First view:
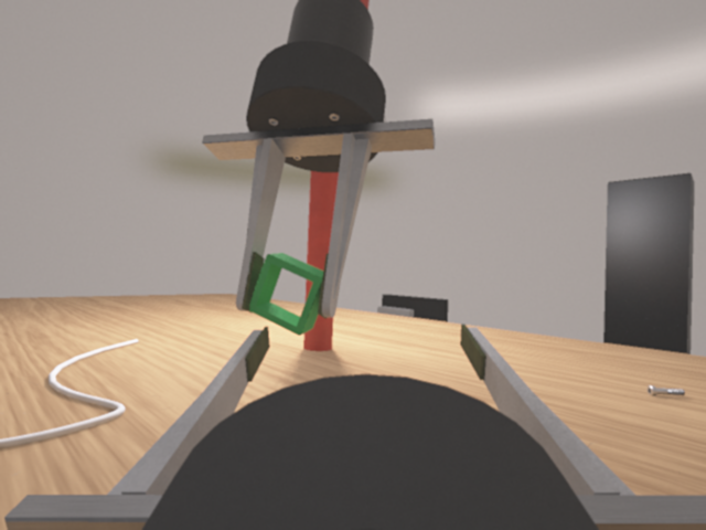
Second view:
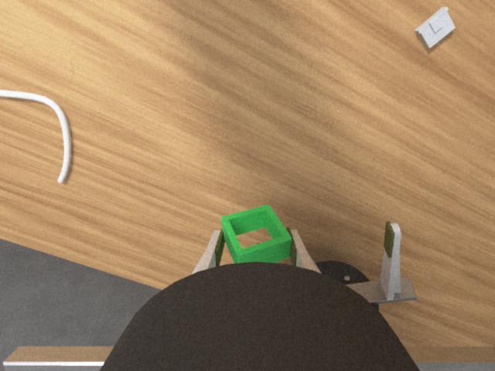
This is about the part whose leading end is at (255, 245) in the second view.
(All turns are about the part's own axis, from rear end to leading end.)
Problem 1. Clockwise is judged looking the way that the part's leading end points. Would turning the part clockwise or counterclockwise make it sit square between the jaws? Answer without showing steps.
clockwise
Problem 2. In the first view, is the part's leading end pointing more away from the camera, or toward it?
toward
